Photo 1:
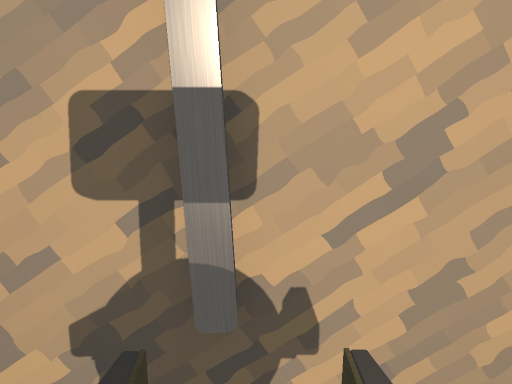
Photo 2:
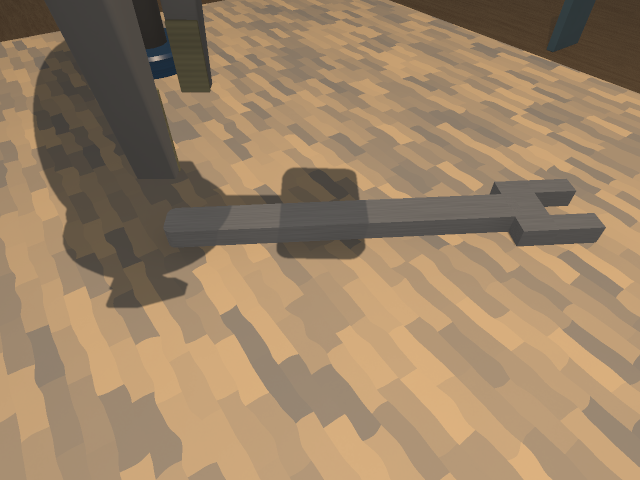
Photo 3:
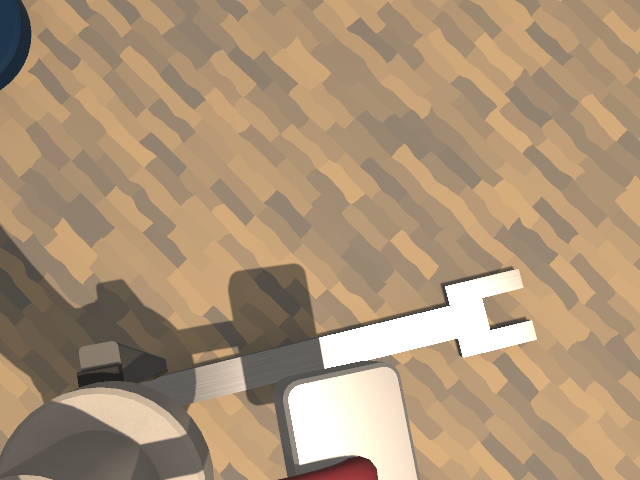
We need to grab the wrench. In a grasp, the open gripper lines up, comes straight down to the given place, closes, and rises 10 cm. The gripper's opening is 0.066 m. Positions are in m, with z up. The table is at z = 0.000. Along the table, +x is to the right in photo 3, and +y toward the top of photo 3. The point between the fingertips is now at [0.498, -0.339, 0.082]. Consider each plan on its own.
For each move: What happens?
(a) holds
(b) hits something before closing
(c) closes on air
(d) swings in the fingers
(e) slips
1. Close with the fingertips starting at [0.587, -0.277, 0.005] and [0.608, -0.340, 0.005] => a
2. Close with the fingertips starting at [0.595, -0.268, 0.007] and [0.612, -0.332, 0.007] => a
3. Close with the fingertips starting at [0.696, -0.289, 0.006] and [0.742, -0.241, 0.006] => b
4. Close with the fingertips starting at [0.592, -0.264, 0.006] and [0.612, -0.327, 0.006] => a
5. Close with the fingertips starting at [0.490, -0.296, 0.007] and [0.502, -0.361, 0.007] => d
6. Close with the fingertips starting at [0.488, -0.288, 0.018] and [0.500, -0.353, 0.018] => c
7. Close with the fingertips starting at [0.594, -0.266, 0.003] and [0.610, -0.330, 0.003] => a
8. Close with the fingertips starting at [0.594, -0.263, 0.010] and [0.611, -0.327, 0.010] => a
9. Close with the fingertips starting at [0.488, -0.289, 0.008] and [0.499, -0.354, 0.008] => d
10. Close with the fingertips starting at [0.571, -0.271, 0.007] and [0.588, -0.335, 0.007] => a
